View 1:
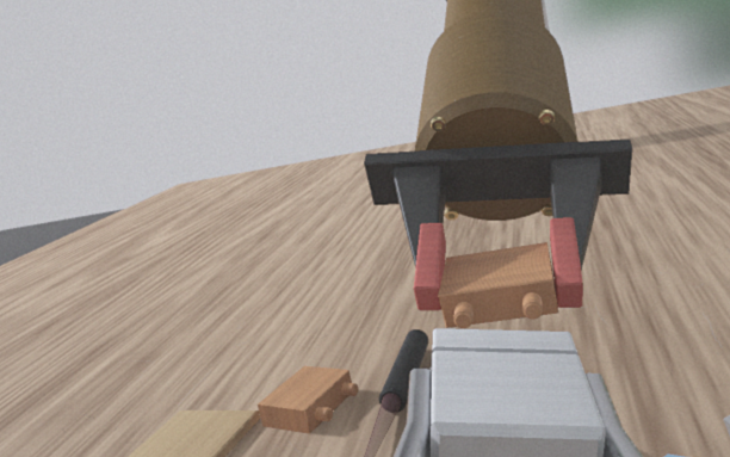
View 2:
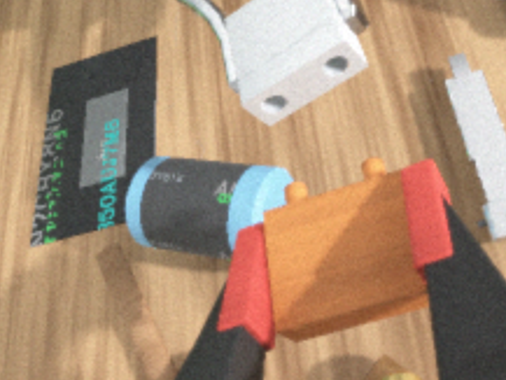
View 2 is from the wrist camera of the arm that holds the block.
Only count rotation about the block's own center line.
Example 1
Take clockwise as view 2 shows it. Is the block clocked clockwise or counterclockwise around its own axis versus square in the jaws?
clockwise
